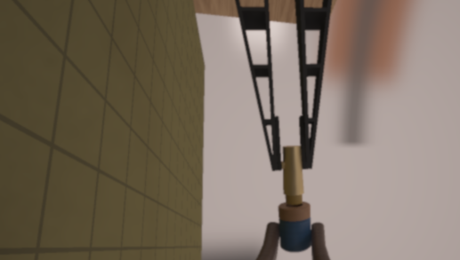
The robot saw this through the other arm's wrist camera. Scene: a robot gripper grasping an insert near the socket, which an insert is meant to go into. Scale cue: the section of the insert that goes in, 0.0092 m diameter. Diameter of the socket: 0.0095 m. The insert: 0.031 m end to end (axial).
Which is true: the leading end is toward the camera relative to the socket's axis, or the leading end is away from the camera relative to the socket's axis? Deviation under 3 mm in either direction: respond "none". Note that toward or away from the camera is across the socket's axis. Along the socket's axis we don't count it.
none
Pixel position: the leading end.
(294, 202)
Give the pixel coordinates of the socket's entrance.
(294, 204)
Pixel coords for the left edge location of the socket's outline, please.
(285, 205)
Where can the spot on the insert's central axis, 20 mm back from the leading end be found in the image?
(292, 166)
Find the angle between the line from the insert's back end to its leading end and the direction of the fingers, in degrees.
7
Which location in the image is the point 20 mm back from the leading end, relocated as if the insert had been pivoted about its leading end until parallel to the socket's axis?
(292, 166)
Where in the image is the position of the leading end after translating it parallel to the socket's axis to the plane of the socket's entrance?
(294, 204)
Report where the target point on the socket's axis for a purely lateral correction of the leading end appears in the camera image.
(294, 202)
